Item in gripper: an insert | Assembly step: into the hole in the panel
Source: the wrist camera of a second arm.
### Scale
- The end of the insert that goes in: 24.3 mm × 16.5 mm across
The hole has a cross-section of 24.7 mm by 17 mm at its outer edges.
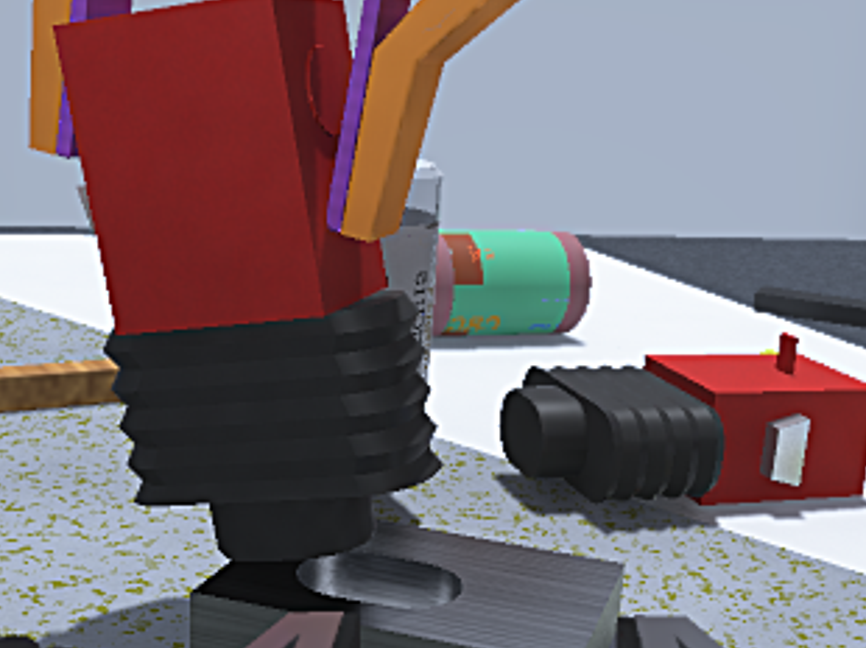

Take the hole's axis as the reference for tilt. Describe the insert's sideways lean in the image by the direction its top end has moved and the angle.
Left, 12°

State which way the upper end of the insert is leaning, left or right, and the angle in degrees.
Left, 12 degrees

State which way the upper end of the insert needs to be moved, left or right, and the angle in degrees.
Right, 12 degrees

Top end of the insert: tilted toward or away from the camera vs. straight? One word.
away

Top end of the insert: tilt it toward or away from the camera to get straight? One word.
toward

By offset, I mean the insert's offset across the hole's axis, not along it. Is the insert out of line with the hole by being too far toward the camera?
No

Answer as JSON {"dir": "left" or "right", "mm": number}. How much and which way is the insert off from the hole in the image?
{"dir": "left", "mm": 12.1}
